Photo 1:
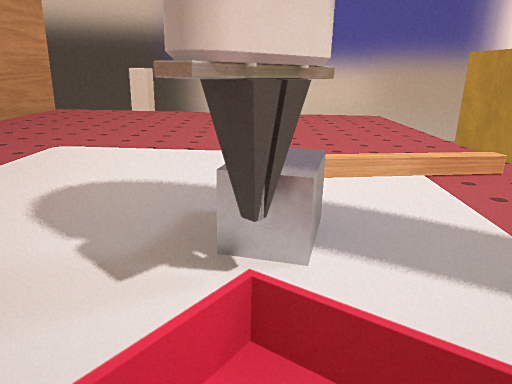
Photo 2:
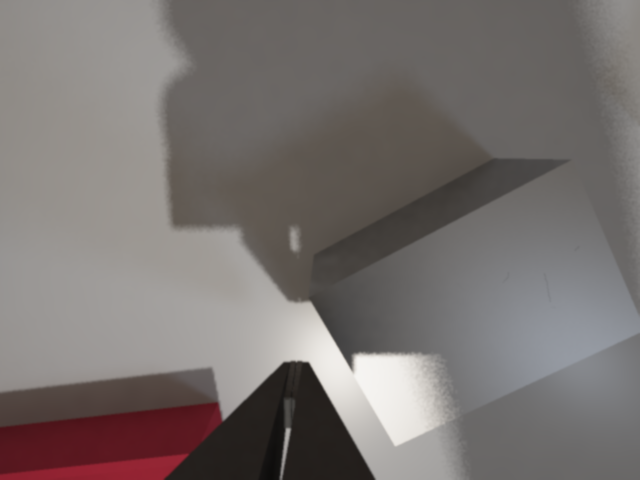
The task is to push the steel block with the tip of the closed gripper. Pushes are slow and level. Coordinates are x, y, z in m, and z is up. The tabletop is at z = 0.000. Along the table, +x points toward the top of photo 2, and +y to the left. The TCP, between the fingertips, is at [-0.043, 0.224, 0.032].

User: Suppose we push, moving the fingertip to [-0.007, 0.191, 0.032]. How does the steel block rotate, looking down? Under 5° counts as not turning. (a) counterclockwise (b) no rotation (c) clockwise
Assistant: c

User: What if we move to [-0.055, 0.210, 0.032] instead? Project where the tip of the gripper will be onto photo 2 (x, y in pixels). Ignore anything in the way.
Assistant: [338, 407]

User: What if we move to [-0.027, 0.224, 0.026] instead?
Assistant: [297, 321]
